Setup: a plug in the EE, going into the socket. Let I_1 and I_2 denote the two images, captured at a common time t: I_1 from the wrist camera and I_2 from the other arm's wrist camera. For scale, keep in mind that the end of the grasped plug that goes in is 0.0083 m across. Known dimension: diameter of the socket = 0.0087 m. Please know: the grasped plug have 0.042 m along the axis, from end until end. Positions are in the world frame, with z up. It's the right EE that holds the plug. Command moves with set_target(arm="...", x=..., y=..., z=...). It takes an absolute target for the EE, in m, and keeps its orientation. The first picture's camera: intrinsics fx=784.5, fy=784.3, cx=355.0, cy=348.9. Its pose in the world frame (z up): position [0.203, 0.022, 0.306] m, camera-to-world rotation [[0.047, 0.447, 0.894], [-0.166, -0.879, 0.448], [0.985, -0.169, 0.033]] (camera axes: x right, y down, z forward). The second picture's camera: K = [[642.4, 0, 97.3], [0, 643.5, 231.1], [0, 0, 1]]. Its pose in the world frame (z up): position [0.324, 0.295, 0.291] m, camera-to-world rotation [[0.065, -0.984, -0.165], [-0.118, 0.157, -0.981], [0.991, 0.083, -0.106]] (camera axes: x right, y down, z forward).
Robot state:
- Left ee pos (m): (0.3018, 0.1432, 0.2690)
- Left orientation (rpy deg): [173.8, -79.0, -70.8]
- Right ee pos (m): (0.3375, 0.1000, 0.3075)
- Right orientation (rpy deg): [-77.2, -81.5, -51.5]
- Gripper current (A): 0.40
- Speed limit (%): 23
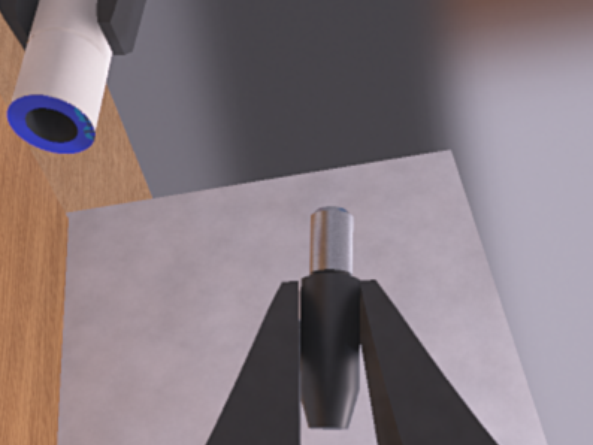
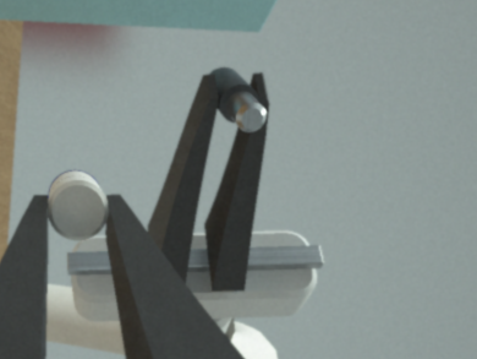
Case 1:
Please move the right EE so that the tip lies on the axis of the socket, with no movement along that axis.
set_target(arm="right", x=0.3137, y=0.1084, z=0.2616)
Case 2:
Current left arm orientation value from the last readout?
[173.8, -79.0, -70.8]
